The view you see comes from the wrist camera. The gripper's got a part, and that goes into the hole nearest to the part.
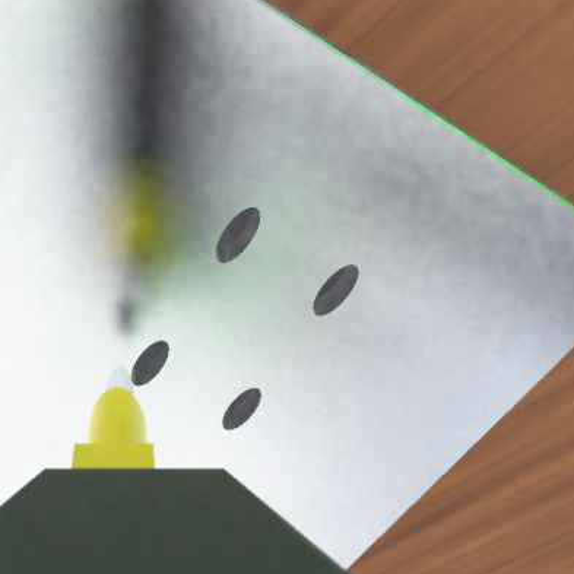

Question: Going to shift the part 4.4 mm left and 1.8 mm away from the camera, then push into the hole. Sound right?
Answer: No. That move goes the wrong way. Tilt the part's tail end 4 degrees away from the camera, pivoting on its tip. Roll it 30 degrees clockwise, as seen from its tail end. Move the part 4.4 mm right and 1.8 mm away from the camera. Then guide it straight in.

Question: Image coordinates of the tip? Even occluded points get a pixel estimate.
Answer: (119, 392)

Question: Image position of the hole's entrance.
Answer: (149, 363)

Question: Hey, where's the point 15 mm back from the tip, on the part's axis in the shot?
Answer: (117, 453)

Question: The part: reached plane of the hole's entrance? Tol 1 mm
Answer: no

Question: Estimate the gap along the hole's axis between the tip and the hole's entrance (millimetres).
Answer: 11.3 mm

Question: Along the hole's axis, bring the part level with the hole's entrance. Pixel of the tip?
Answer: (122, 352)

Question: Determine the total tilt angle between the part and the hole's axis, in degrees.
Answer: 4 degrees
